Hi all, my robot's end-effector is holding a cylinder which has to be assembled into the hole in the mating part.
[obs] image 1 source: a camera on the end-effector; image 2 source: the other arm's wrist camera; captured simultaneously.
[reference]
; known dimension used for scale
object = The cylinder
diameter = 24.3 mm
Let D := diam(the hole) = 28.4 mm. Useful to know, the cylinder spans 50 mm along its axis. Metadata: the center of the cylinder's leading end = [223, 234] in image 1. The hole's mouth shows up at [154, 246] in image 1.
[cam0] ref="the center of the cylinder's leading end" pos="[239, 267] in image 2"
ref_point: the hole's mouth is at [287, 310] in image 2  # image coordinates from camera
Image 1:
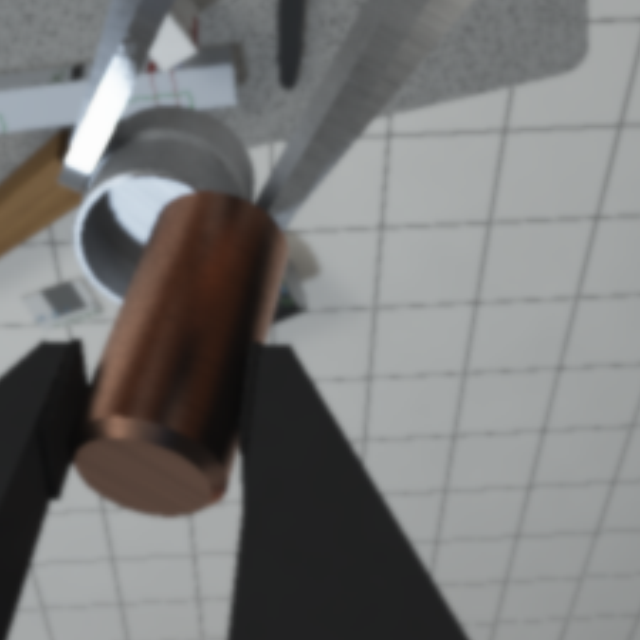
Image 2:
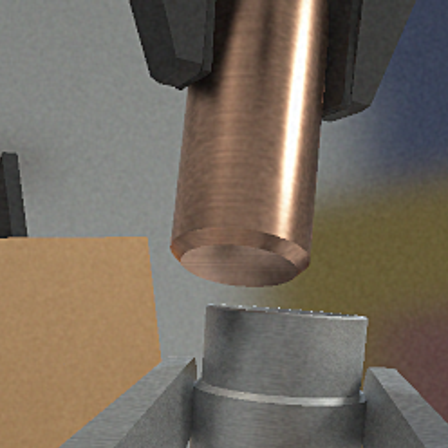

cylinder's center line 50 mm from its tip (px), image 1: [143, 477]
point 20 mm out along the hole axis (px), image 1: [136, 304]
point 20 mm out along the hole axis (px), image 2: [295, 203]
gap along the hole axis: 7.0 mm
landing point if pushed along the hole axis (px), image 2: [236, 308]
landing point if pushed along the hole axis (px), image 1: [226, 216]
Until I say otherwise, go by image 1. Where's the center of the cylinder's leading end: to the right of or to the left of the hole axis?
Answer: right
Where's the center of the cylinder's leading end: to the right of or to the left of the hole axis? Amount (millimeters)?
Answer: right, 11.6 mm
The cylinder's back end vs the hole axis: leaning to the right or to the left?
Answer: left
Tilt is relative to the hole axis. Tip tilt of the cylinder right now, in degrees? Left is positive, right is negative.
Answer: -4°
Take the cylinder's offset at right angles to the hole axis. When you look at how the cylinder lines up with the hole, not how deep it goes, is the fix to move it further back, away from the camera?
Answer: Yes
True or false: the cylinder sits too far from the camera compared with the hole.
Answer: False
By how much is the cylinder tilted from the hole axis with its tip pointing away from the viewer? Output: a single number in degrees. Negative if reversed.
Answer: -17
